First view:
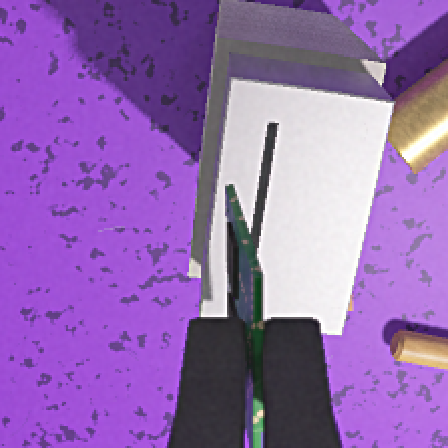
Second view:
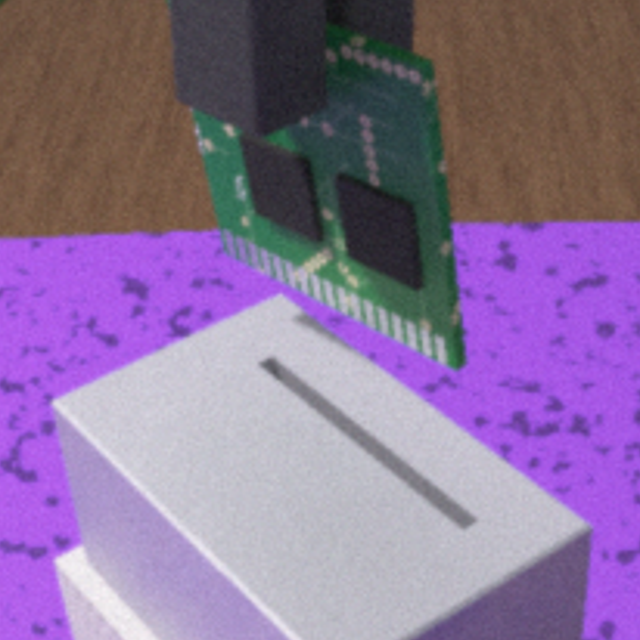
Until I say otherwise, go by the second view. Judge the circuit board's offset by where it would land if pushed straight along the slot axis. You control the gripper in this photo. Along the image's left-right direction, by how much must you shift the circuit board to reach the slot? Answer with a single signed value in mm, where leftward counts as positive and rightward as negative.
-1.6 mm

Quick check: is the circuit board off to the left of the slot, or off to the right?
It's off to the left.

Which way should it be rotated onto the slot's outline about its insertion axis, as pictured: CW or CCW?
CW

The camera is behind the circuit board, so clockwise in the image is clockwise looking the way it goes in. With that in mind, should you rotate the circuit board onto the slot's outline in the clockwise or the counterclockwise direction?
Rotate it in the clockwise direction.

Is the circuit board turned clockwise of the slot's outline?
No.

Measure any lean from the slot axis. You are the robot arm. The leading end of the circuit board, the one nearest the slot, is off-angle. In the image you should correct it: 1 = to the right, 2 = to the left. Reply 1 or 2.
2

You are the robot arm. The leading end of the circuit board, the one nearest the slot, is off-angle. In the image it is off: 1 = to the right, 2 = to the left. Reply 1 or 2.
1

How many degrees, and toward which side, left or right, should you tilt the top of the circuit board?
5 degrees, right

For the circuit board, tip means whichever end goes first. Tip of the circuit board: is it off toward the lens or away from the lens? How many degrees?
Away from the lens, 4°

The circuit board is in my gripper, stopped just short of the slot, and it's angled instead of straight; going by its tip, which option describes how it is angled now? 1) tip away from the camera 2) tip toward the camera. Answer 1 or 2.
1

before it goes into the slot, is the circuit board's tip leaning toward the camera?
no

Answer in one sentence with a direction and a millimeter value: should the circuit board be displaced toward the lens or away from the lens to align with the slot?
It should be displaced 10.6 mm toward the lens.

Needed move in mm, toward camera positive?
10.6 mm

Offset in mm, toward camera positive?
-10.6 mm
